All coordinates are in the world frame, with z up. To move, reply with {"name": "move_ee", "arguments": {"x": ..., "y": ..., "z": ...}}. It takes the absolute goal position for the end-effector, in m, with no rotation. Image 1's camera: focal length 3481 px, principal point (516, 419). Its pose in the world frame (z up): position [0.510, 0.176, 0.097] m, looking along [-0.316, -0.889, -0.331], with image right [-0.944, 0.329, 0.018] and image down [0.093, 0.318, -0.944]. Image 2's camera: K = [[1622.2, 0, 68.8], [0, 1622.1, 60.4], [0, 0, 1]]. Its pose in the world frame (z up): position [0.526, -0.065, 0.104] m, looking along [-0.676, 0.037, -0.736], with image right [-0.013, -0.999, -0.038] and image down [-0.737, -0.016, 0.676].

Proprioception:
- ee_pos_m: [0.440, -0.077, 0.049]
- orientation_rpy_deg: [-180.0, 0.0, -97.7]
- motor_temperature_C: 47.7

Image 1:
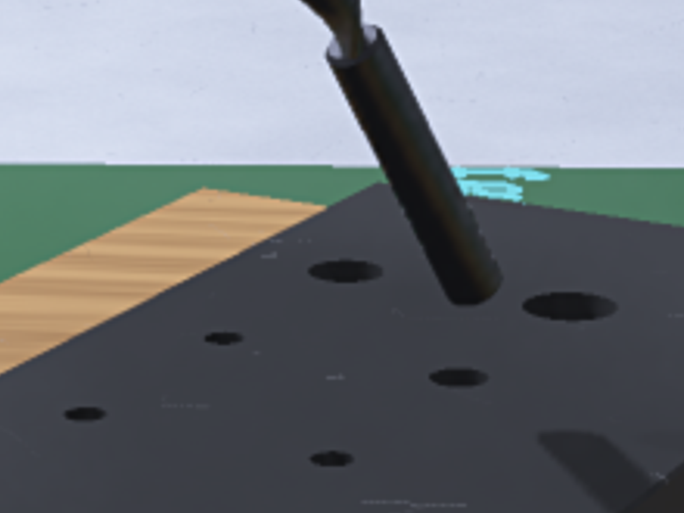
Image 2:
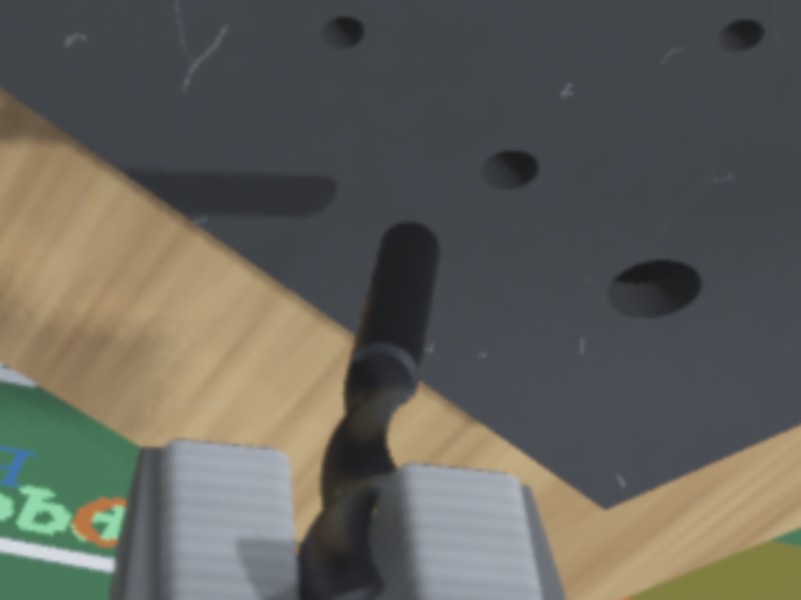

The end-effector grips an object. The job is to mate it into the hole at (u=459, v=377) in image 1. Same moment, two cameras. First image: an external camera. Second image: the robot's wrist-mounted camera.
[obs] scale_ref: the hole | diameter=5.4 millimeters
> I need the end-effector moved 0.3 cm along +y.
{"name": "move_ee", "arguments": {"x": 0.440, "y": -0.074, "z": 0.049}}
